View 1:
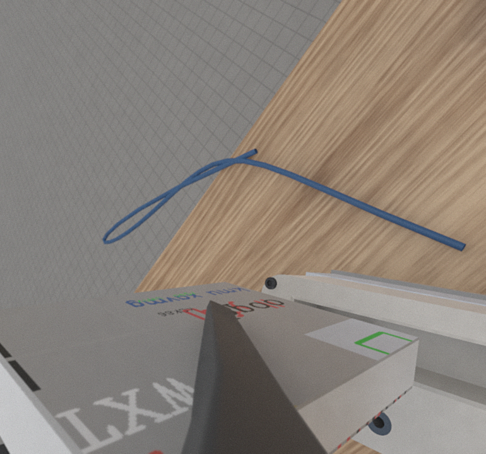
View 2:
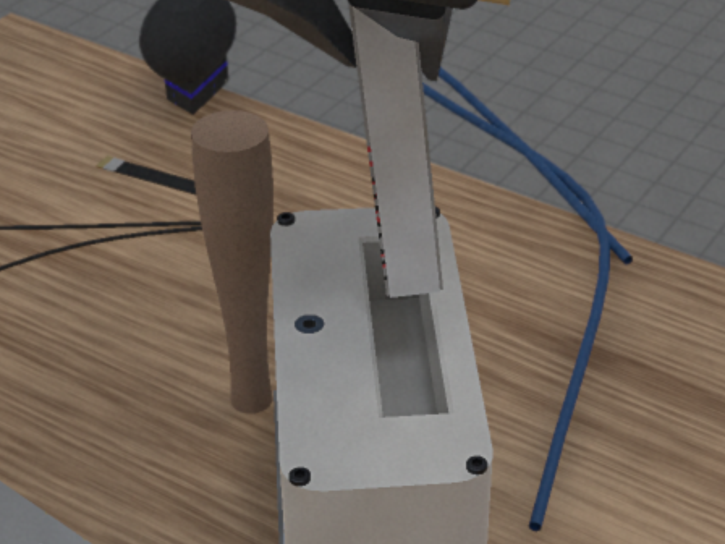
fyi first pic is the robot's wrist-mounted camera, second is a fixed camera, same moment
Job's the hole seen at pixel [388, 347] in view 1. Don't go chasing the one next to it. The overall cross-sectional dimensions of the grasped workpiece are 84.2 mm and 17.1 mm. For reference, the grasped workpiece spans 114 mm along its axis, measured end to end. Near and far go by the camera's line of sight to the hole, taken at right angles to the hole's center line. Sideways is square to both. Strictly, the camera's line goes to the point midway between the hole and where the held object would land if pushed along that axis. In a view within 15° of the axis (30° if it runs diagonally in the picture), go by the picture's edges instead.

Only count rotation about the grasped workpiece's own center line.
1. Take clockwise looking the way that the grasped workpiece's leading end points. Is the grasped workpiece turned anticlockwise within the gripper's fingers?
Yes
